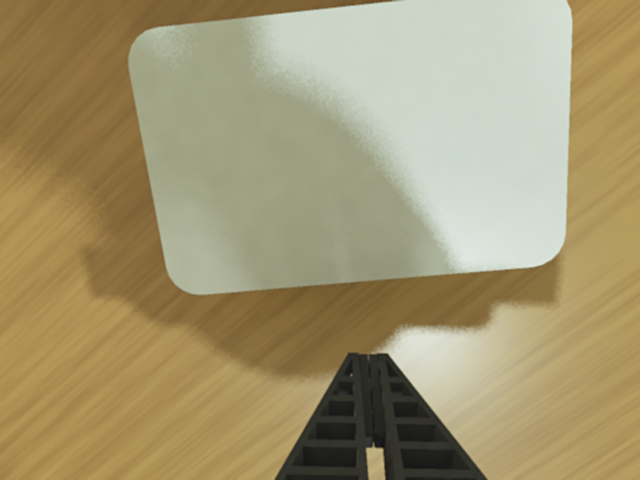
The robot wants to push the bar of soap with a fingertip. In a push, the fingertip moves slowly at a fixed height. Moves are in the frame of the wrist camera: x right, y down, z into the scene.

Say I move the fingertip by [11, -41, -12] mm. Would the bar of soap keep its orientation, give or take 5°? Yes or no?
No

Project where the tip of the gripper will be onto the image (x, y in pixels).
[419, 196]

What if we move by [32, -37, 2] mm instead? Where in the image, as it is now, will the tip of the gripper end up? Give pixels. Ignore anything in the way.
[490, 215]
